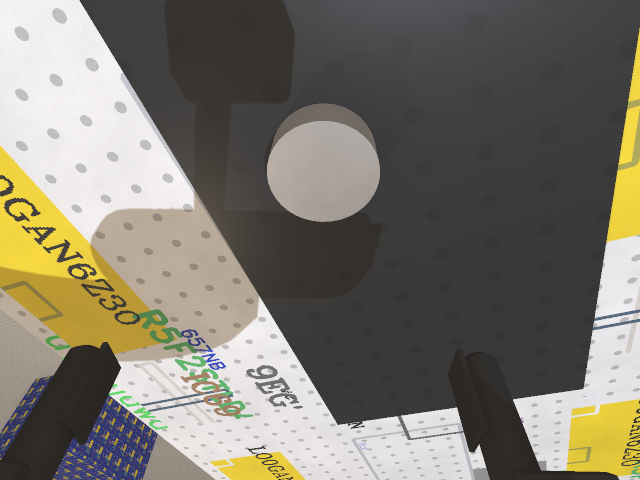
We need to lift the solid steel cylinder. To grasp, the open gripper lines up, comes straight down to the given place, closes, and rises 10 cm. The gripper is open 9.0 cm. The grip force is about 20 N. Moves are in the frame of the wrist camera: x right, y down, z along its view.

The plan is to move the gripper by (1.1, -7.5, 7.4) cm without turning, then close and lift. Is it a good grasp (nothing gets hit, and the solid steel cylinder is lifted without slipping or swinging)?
Yes.

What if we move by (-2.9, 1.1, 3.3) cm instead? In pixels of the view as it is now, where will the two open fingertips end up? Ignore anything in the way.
(82, 357) and (337, 361)

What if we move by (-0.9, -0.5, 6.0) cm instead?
(168, 300) and (381, 304)

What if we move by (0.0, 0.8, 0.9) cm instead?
(132, 372) and (440, 378)

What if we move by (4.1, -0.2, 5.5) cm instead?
(287, 309) and (507, 313)
